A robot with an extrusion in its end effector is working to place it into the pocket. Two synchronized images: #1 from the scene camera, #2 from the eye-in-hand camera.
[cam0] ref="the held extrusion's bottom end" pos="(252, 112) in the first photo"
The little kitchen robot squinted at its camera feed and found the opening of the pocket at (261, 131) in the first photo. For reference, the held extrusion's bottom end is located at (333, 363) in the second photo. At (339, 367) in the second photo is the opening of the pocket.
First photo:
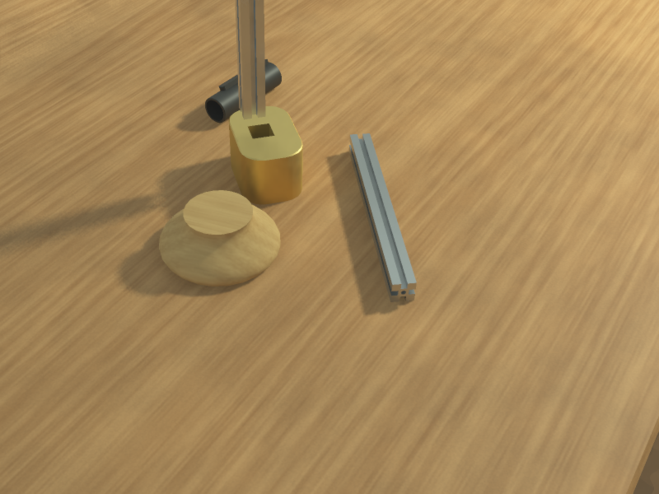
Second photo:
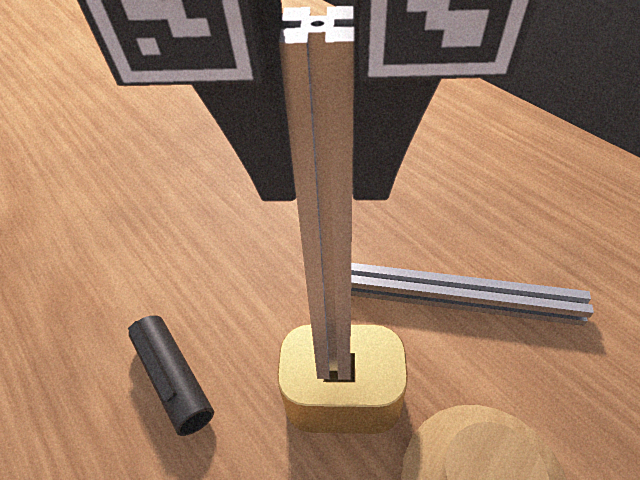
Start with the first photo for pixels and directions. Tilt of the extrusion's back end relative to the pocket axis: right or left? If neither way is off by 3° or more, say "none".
none
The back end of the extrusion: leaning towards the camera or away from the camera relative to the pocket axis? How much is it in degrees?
0°
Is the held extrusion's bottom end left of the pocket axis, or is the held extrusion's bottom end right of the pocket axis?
left
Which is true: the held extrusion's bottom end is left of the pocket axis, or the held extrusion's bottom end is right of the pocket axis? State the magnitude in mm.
4 mm left
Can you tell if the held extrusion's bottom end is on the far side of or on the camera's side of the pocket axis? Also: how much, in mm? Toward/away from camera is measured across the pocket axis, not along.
1 mm to the far side
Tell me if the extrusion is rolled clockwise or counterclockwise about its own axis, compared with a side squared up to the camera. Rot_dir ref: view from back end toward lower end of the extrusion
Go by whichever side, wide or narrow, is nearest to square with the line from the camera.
counterclockwise
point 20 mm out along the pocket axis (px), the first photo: (260, 93)
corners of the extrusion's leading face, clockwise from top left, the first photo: (239, 107), (260, 104), (265, 116), (243, 119)
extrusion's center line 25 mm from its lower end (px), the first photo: (251, 63)
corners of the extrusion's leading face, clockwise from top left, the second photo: (318, 348), (350, 349), (350, 379), (317, 379)
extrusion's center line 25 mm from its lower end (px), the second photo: (331, 322)
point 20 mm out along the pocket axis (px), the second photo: (338, 337)
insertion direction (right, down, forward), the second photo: [0.05, 0.64, 0.77]
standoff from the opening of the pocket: 10 mm
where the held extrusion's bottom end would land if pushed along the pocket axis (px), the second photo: (334, 377)
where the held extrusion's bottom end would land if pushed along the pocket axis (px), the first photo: (252, 130)
